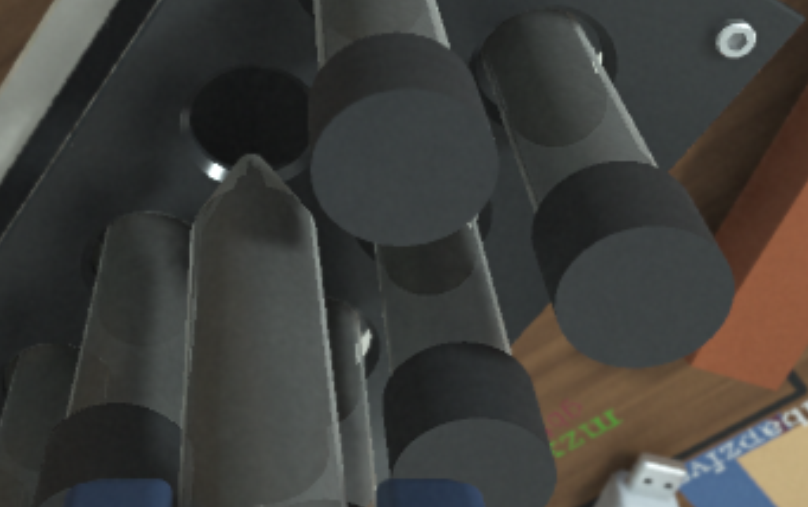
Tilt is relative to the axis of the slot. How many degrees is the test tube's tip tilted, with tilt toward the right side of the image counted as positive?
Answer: -2°
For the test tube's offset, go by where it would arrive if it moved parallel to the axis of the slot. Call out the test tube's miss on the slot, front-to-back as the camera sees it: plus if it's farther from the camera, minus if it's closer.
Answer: -2 mm
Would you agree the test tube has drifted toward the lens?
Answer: Yes
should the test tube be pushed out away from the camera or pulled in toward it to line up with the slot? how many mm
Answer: pushed out away from the camera, 2 mm
